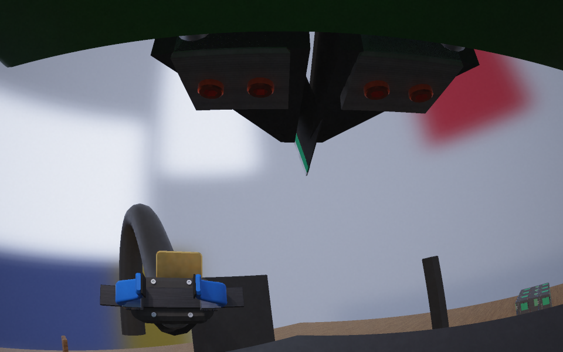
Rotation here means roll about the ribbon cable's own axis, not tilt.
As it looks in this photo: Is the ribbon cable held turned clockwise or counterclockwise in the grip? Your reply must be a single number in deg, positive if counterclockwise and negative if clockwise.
18
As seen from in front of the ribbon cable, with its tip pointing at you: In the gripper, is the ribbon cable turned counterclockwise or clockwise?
clockwise
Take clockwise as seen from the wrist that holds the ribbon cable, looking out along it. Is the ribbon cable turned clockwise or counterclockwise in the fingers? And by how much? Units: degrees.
counterclockwise, 18 degrees
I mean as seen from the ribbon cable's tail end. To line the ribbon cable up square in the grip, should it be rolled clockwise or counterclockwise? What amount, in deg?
clockwise, 18 degrees
